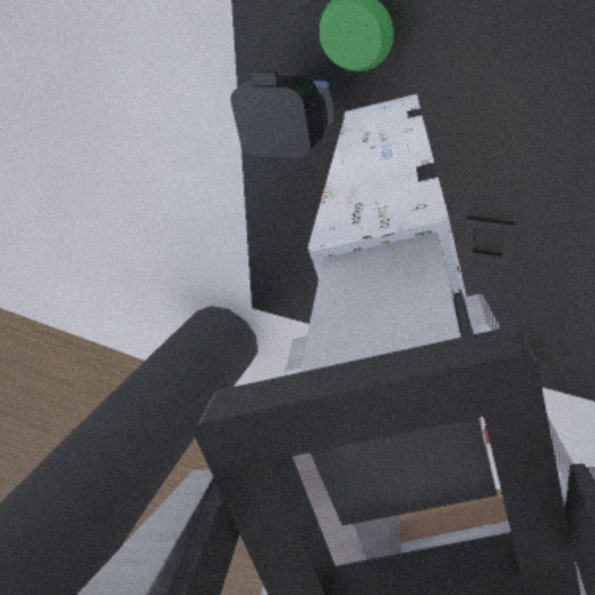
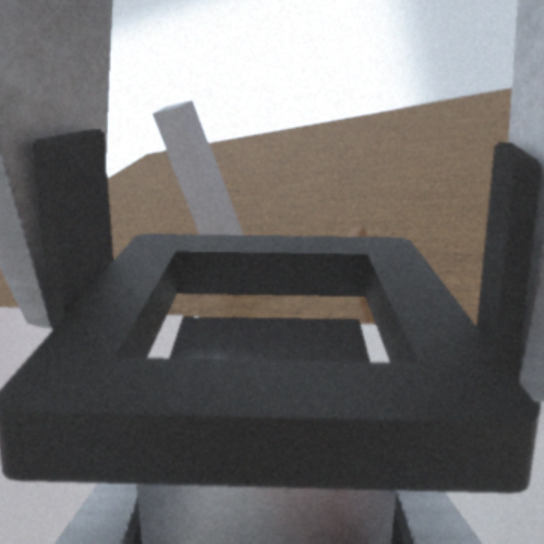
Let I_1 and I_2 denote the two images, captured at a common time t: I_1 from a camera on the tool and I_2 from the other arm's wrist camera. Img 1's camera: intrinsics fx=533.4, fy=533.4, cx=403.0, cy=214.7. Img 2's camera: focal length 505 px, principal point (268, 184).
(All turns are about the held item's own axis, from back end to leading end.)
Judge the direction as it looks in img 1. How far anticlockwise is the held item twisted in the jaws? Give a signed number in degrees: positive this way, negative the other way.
13
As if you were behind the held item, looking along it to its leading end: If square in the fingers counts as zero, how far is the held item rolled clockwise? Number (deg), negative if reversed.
-13
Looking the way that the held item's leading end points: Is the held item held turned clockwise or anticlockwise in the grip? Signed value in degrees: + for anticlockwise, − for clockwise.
13
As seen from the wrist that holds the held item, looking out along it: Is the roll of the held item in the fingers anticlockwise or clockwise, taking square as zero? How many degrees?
Anticlockwise, 13°
